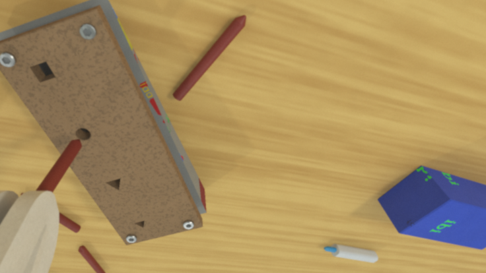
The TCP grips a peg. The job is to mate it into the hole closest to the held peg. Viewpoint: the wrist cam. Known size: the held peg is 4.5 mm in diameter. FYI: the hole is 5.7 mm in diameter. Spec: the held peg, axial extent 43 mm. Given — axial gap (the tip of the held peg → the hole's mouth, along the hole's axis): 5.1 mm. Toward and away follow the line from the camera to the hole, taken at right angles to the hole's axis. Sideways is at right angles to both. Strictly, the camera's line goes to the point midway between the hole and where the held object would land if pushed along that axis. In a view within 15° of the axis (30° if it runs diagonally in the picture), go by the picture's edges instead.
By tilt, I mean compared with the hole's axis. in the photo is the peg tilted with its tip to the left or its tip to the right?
right

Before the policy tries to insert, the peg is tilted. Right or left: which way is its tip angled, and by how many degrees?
Right, 6 degrees

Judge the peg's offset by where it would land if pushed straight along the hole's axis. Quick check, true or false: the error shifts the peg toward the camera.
True

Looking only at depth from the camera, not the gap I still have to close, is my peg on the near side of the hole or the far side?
It's on the near side.

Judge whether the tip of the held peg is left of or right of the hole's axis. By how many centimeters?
left, 0.05 cm

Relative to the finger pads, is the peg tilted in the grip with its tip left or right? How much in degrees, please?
right, 7 deg
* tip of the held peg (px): (78, 140)
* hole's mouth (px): (83, 134)
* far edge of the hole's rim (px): (80, 139)
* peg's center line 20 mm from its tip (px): (52, 179)
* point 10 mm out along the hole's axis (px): (75, 151)
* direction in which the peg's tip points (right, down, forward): [0.09, -0.49, 0.87]
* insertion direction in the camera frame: [-0.03, -0.50, 0.87]
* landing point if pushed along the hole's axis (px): (82, 131)
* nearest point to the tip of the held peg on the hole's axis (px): (79, 142)
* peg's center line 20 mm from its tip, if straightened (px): (60, 180)
